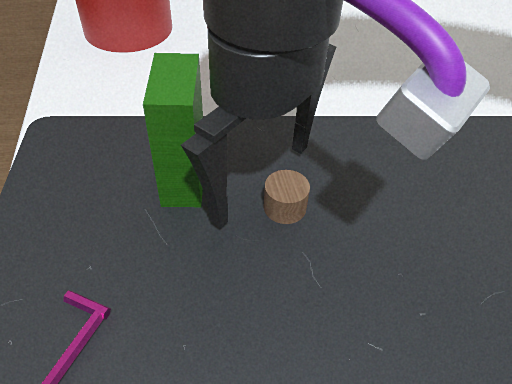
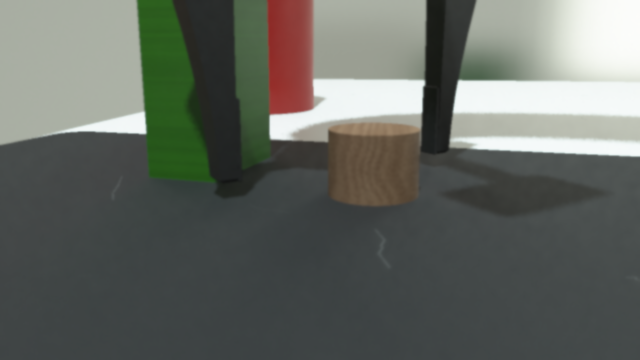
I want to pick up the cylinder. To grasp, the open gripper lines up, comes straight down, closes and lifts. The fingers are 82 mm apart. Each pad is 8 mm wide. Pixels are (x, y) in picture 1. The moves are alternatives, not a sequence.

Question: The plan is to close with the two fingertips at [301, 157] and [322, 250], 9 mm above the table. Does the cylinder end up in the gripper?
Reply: No.

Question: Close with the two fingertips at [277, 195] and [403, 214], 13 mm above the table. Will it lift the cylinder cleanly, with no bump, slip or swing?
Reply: No

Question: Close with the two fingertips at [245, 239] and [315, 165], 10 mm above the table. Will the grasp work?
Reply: Yes

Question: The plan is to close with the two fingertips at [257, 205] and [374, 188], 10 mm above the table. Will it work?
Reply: Yes.

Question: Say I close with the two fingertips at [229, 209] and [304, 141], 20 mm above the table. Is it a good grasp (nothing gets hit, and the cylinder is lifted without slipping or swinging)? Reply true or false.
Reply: false

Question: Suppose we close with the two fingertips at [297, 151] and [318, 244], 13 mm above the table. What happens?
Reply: A finger catches its edge, and pushes it aside.

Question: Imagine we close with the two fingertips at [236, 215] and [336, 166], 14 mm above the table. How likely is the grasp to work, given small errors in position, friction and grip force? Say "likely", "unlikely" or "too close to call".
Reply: likely

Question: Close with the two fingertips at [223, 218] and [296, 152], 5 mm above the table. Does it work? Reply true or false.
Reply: false

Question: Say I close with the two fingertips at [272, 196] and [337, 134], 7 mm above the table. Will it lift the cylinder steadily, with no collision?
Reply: No
